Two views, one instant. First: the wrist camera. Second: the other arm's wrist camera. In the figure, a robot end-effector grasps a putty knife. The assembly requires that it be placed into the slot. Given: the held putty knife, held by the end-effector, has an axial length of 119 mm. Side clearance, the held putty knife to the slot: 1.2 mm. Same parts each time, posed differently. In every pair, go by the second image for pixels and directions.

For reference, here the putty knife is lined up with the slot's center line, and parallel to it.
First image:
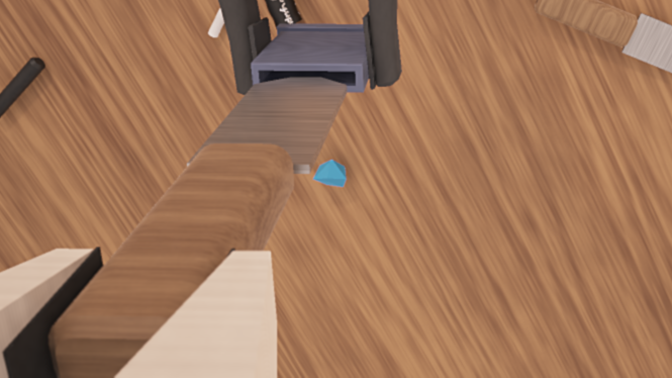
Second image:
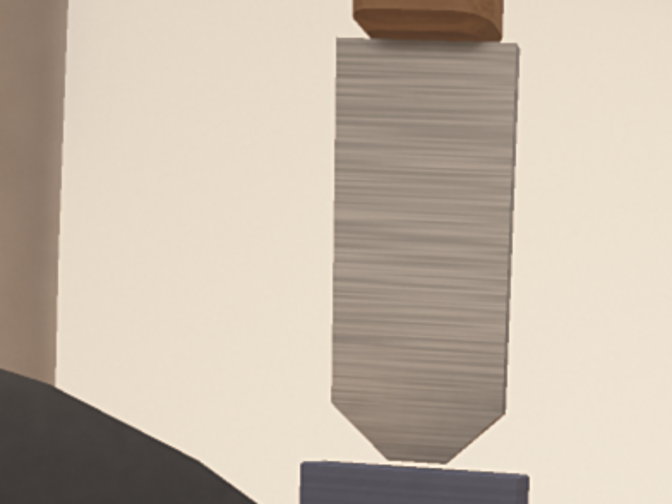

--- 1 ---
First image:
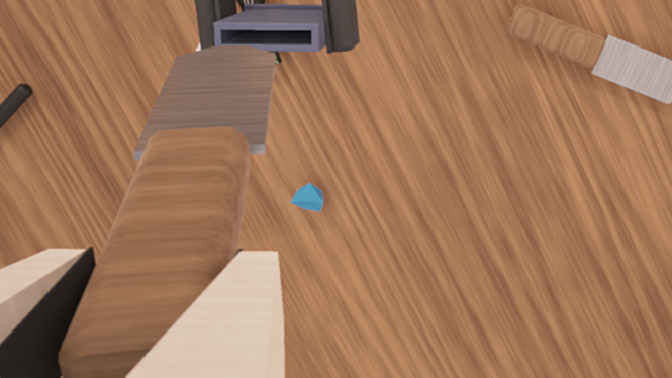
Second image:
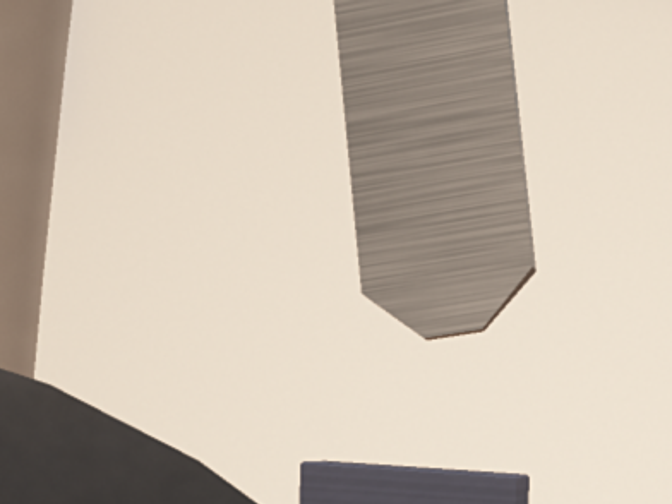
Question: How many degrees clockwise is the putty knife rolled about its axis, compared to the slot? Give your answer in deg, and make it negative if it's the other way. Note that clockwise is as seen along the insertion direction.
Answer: 0.8
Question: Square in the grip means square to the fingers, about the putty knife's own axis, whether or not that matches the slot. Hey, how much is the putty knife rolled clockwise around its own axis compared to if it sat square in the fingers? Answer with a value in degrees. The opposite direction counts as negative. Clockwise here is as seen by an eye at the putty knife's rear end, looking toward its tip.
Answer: 2.0

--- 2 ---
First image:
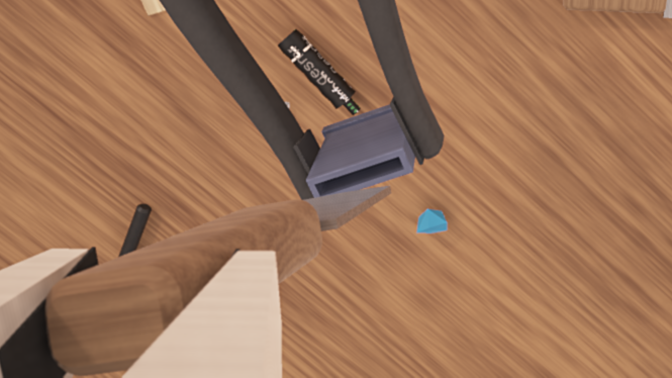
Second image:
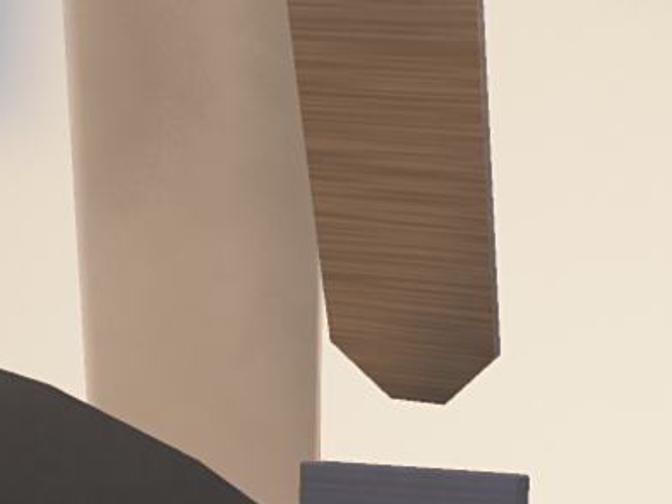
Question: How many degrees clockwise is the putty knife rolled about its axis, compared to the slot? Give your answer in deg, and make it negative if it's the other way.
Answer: 8.4
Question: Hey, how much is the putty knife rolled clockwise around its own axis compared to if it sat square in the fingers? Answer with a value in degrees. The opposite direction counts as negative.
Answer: -10.8

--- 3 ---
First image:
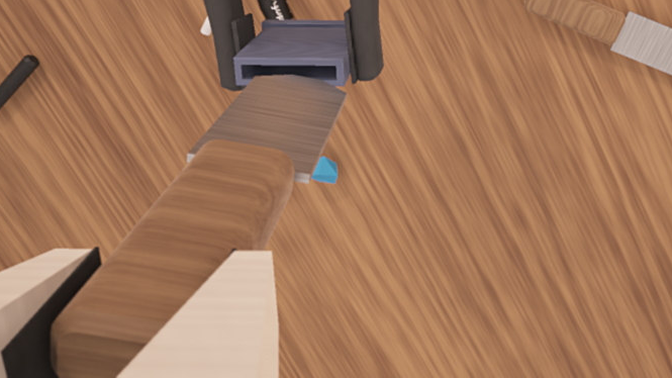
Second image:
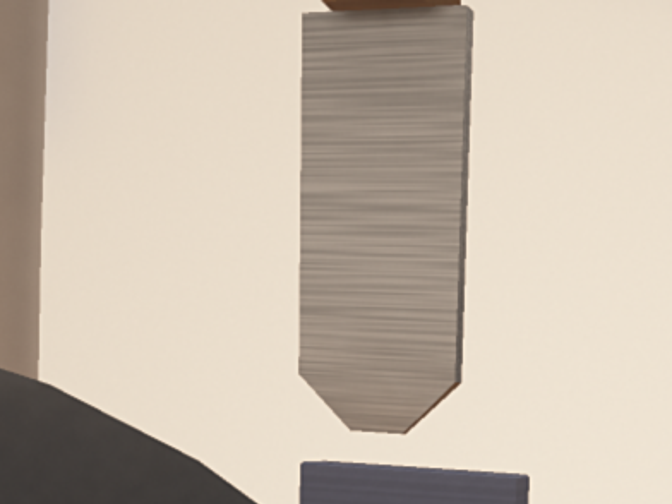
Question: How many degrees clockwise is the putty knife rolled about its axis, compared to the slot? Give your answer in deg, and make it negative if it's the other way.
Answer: 10.3
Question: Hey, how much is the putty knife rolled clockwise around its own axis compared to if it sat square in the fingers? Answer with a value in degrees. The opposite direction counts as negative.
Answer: 10.3

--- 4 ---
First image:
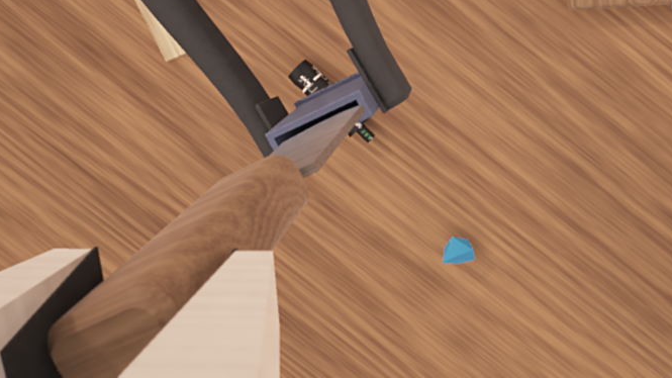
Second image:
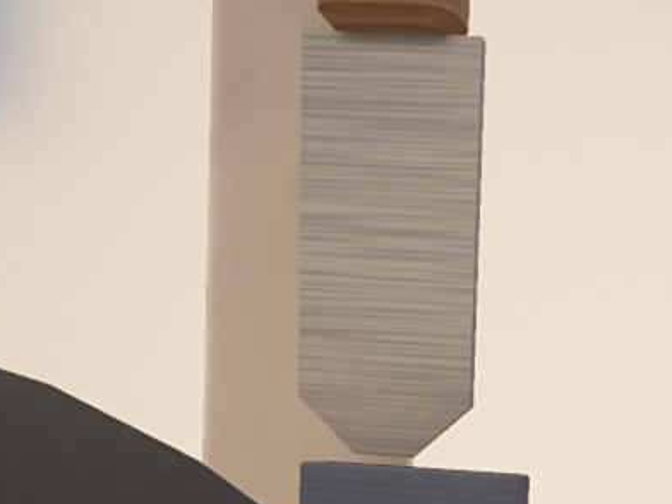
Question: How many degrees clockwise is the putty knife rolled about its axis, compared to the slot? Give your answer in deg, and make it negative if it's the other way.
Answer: -0.6
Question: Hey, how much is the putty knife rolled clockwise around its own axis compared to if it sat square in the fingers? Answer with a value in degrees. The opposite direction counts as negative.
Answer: -27.0
